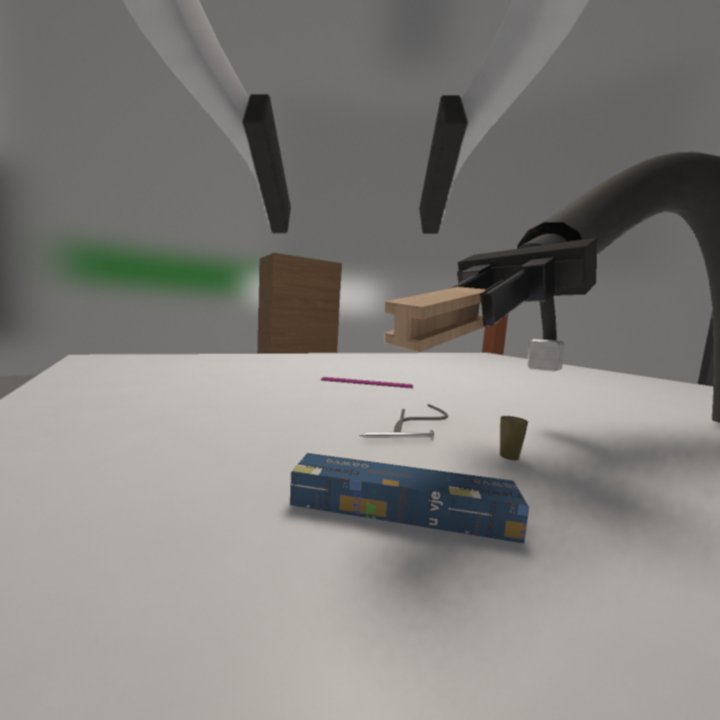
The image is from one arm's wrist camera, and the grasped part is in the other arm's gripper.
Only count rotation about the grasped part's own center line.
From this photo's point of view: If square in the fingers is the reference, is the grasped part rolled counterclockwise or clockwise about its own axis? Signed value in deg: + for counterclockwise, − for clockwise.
-8

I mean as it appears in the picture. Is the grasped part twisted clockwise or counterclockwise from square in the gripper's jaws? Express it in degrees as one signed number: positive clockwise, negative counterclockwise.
8
